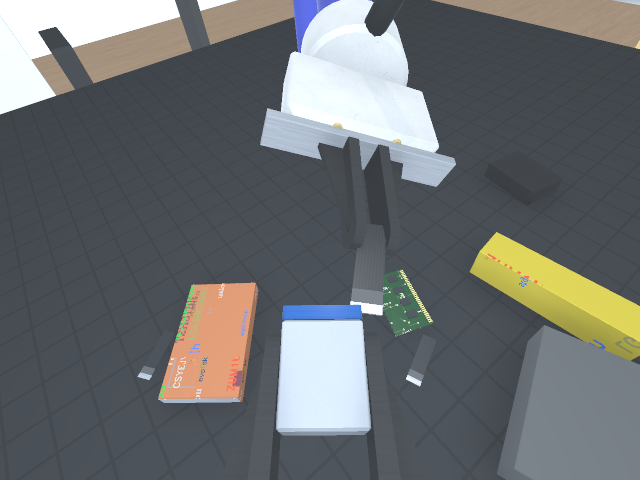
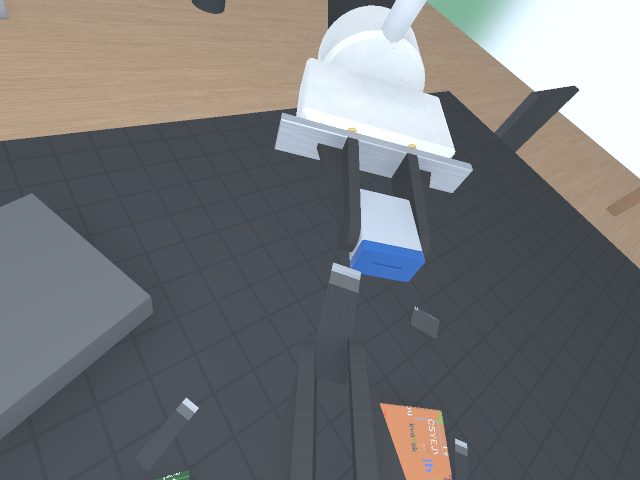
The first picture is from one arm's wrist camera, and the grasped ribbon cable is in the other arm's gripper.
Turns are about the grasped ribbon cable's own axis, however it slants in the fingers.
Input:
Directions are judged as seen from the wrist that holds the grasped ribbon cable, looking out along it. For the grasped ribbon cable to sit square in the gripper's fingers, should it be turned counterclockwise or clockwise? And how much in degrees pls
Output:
19.4 degrees counterclockwise
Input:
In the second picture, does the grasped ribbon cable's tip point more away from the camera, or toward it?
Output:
Away
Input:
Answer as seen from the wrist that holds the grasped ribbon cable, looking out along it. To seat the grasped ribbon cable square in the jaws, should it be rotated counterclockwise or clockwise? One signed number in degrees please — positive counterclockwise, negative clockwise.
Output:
+19.4
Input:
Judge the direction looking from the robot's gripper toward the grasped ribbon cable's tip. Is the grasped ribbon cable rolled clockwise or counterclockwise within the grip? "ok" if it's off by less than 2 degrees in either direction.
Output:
Clockwise
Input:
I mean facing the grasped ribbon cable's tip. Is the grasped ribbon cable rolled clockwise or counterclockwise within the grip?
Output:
Counterclockwise
